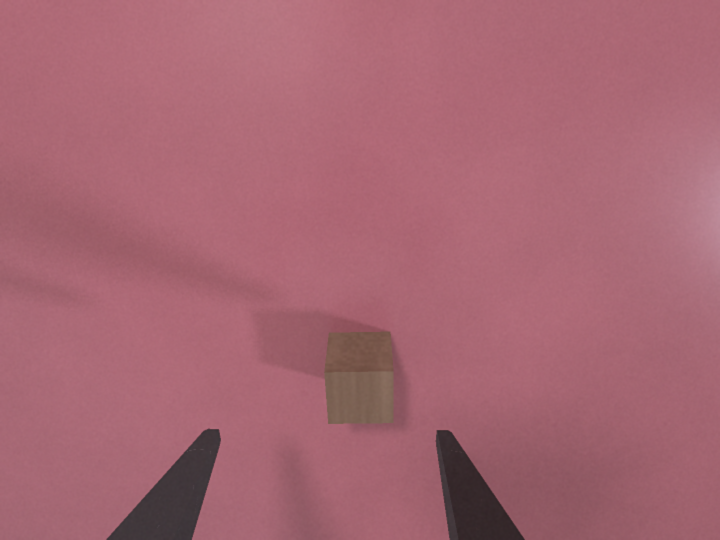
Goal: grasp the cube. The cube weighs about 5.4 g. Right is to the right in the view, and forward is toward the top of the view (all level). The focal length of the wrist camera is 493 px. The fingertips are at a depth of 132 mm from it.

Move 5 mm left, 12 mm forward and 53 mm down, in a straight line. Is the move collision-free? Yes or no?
No

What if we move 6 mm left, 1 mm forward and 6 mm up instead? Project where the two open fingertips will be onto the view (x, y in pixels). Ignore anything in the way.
(191, 449) and (416, 450)
